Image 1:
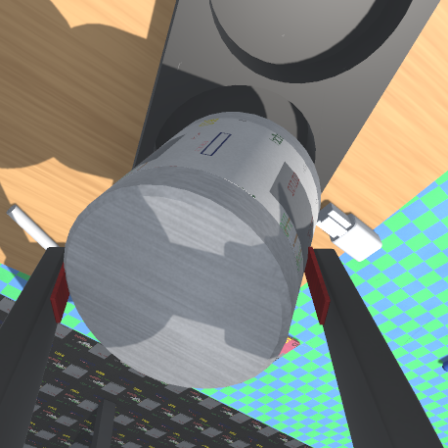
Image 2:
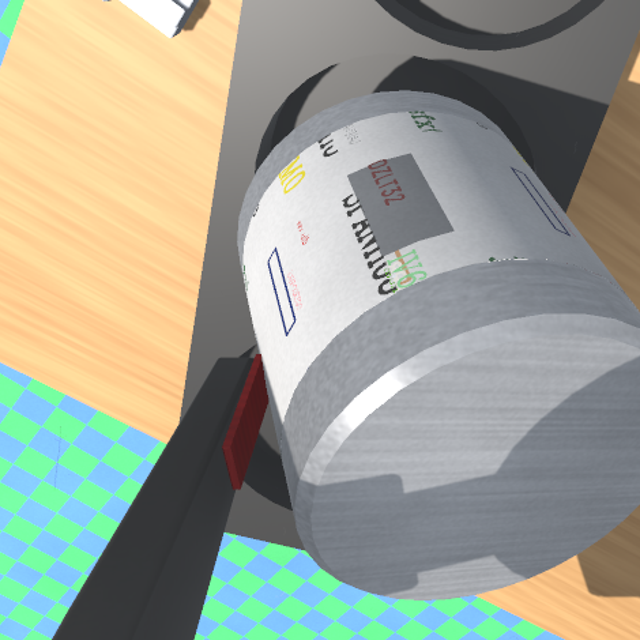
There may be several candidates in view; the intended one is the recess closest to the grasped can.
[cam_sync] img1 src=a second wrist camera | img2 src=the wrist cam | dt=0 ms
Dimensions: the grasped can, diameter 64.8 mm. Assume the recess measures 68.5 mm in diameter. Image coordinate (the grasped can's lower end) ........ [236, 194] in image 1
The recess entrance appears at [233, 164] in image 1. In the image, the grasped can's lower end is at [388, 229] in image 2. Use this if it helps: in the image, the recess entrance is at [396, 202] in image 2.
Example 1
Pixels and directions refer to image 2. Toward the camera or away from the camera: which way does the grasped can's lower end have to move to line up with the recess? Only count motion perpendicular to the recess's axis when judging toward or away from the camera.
away
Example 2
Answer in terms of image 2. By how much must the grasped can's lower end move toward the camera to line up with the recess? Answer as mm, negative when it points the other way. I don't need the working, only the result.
-1
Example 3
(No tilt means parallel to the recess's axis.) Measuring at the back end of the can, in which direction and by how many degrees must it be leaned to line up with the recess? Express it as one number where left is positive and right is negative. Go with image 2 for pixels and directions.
+21°
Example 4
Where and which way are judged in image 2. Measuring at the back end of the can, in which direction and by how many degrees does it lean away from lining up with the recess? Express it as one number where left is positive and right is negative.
-21°
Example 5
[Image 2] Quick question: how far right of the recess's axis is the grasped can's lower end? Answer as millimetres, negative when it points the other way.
-1
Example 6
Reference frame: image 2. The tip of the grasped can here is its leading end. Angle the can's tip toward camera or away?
away
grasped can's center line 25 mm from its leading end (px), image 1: [218, 221]
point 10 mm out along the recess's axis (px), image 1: [234, 177]
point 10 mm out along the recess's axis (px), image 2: [393, 218]
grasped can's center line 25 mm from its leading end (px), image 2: [419, 297]
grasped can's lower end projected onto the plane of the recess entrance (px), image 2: [395, 197]
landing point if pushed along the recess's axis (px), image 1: [233, 167]
